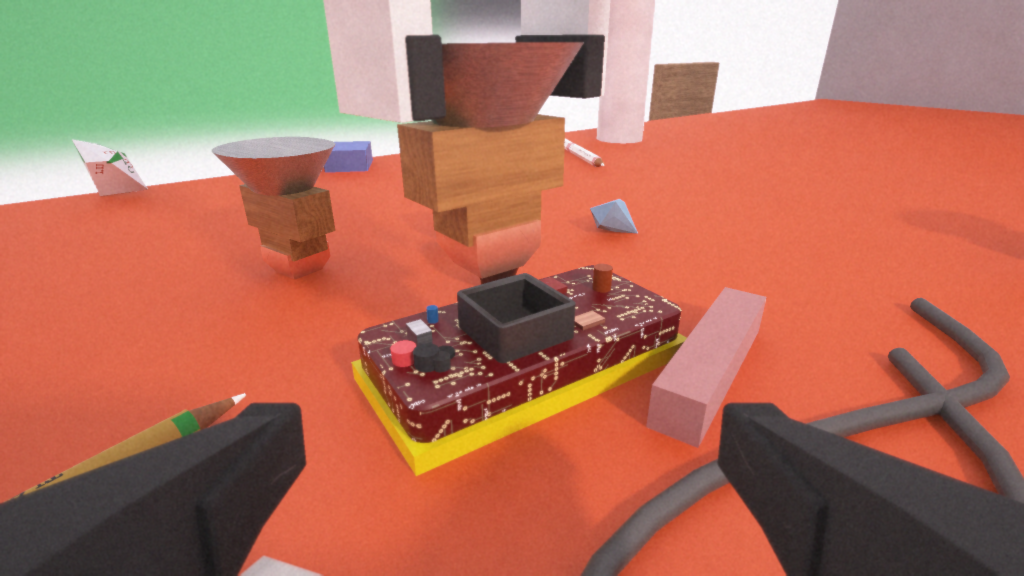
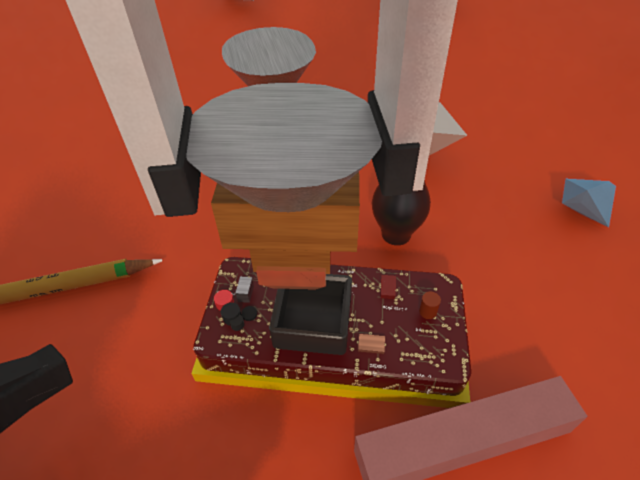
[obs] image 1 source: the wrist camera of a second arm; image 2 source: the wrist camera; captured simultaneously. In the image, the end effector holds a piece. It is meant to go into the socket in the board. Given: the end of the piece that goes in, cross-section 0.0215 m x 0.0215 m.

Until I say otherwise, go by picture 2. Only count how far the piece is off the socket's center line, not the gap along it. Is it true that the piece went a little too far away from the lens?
Yes
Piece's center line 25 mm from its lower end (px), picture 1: (485, 179)
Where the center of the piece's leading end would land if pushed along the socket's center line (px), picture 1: (489, 295)

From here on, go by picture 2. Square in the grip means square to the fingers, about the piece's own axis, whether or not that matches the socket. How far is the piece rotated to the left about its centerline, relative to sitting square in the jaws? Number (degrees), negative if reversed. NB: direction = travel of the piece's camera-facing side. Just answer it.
9

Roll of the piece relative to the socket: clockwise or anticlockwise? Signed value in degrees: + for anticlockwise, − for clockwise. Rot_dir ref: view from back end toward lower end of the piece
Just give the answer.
4

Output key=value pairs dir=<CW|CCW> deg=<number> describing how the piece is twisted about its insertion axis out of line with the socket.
dir=CCW deg=4
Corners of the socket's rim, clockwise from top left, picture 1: (465, 292), (524, 276), (566, 301), (503, 321)
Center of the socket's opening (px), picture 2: (312, 301)
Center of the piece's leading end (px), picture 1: (488, 264)
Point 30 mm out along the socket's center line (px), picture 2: (308, 246)
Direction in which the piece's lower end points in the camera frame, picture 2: [0.02, 0.68, 0.73]
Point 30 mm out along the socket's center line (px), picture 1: (515, 199)
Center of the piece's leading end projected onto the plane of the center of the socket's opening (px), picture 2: (297, 289)
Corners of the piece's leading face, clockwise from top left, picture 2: (277, 255), (317, 256), (315, 289), (272, 288)
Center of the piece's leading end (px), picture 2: (295, 272)
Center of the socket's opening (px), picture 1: (515, 296)
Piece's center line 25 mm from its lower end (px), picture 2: (291, 221)
